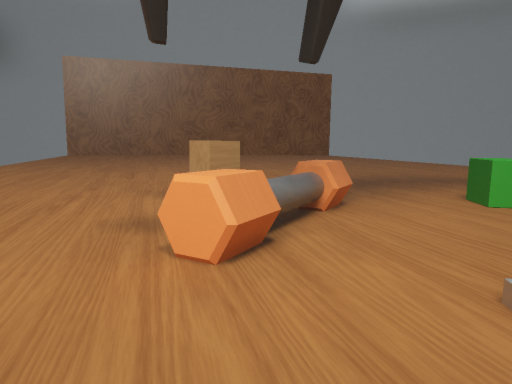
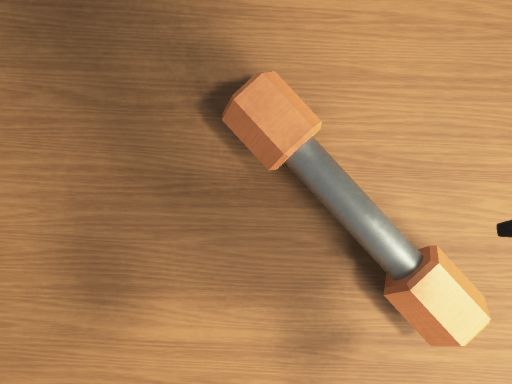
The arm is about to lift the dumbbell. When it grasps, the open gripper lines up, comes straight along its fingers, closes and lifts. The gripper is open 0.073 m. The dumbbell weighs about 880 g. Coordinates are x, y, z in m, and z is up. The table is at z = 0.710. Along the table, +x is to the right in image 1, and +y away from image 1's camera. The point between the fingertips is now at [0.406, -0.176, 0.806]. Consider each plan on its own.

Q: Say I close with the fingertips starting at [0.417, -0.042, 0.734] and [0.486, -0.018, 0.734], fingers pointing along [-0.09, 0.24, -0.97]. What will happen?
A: It slips out as the fingers close.

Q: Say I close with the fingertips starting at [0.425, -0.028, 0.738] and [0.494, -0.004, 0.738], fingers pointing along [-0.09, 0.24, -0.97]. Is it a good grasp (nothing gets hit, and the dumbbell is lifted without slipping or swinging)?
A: No

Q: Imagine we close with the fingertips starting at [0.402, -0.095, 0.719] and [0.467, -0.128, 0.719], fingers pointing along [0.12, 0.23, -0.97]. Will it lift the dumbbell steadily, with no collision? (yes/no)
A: yes

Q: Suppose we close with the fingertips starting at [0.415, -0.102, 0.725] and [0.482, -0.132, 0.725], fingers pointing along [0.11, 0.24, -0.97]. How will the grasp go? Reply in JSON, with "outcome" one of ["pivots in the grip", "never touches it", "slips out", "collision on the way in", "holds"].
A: {"outcome": "holds"}

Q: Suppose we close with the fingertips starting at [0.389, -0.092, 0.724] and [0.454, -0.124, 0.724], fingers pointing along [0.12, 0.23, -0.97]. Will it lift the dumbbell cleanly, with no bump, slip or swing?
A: Yes.
